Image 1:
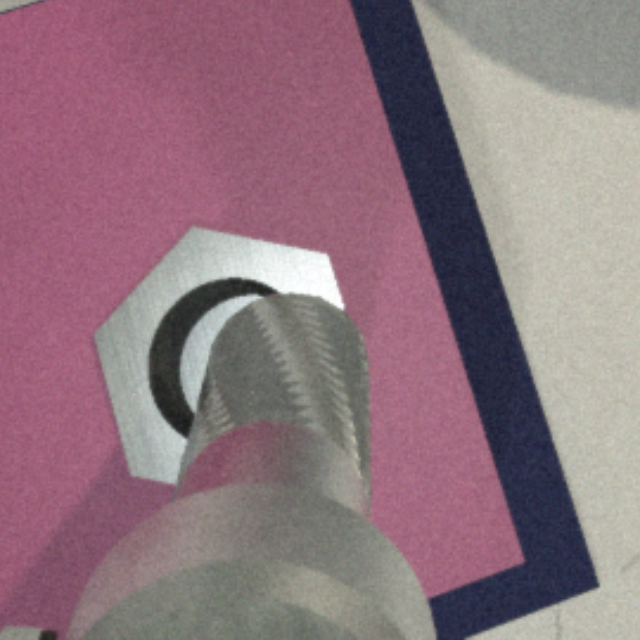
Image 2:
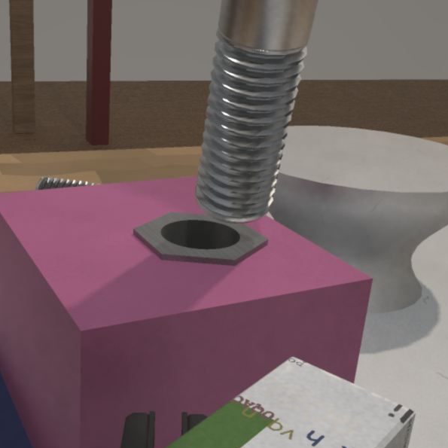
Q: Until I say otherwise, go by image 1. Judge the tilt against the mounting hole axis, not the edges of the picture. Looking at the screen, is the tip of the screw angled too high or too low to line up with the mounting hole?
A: Too high

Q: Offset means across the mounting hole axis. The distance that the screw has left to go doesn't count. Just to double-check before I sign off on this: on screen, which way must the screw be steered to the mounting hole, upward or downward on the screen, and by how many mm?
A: Upward, 1 mm

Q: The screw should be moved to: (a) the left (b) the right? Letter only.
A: a

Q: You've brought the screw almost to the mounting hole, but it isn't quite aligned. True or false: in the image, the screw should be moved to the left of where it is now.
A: True
